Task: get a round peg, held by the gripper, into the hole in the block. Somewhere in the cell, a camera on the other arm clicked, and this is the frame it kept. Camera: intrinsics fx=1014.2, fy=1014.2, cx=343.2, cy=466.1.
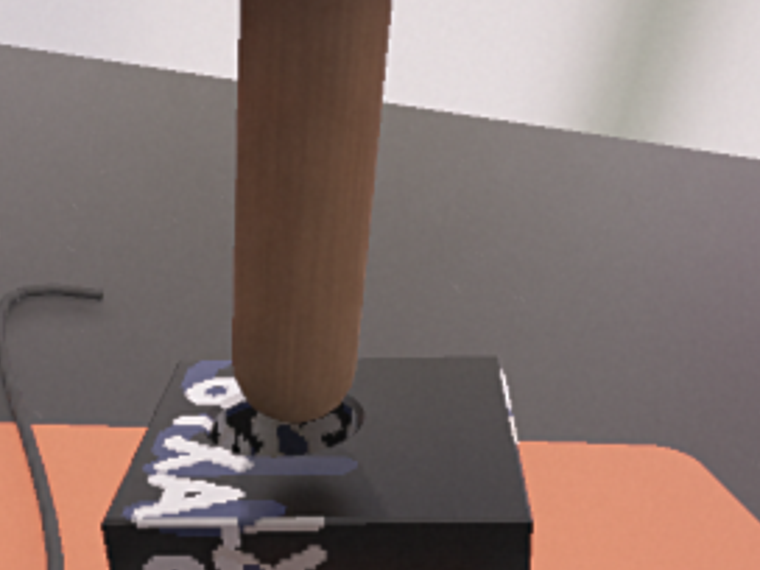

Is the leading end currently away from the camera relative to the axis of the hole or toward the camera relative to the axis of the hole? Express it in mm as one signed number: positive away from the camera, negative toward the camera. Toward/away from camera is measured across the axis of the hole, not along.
-4.7

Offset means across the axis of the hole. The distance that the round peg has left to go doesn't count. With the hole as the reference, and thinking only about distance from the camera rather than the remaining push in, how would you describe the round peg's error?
Closer to the camera than the target

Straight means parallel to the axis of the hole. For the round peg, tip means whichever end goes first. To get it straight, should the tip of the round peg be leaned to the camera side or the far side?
Lean it 6° to the camera side.

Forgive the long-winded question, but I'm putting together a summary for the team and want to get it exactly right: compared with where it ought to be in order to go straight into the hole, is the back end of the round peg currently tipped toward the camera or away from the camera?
Toward

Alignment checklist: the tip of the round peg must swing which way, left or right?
right

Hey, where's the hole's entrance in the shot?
[283, 418]

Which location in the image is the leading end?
[291, 413]

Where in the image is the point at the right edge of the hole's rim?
[357, 412]

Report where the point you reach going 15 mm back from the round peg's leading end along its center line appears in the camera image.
[304, 198]

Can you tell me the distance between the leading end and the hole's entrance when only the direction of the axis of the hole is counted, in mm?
2.7

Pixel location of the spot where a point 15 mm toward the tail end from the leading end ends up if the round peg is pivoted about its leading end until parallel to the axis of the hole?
[274, 191]

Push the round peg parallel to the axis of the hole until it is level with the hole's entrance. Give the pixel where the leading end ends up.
[293, 448]

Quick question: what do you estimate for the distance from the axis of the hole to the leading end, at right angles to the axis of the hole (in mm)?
4.8
